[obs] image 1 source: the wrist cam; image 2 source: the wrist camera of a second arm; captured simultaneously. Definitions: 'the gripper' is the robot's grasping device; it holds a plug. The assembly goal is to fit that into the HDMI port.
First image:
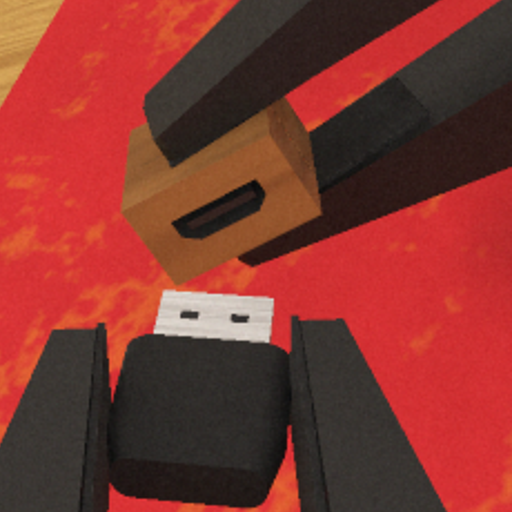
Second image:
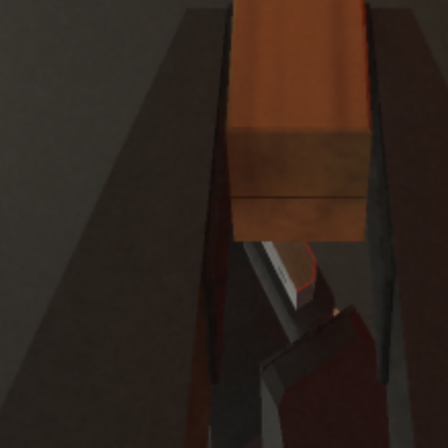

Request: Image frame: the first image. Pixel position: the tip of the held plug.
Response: (219, 306)

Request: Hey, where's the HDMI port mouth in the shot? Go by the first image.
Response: (221, 213)

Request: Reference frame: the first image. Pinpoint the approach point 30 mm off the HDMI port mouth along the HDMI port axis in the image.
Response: (225, 352)

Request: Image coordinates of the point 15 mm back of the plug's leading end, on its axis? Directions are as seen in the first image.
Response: (203, 397)

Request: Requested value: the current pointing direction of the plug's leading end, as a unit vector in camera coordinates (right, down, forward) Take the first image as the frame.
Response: [0.13, -0.47, 0.87]

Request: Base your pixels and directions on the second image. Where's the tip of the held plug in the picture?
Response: (285, 236)

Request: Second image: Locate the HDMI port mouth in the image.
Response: (298, 143)

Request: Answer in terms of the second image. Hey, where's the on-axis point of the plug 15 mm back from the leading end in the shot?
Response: (286, 268)

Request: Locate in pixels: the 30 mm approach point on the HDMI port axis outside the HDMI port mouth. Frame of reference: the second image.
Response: (298, 255)

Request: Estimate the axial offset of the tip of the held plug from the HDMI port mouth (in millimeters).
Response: 24

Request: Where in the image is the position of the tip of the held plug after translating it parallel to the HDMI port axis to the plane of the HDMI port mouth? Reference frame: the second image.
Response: (284, 146)

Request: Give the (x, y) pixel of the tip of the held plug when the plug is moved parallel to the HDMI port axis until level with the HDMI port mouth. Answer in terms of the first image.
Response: (217, 202)

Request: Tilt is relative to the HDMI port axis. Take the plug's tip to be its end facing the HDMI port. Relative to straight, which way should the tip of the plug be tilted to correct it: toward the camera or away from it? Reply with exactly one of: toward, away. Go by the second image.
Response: away

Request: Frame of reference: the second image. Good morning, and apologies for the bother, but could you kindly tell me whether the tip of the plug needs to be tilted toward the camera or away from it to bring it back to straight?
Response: Away

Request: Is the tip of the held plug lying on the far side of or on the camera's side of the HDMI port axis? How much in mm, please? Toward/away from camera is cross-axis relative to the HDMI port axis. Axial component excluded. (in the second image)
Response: 0 mm

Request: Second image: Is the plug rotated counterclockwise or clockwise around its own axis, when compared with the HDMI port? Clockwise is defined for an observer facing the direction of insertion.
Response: Clockwise

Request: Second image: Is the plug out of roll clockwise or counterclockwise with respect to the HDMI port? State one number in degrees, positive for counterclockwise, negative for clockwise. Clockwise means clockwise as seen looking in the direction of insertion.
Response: -30

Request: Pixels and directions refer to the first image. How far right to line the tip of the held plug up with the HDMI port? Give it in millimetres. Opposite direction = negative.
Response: +1

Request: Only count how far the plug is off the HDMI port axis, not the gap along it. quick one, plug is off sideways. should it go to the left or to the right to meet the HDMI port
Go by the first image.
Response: to the right

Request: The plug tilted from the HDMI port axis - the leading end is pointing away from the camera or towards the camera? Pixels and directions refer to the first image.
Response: Towards

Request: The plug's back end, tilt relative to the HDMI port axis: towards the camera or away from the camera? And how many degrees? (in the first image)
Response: 5° away
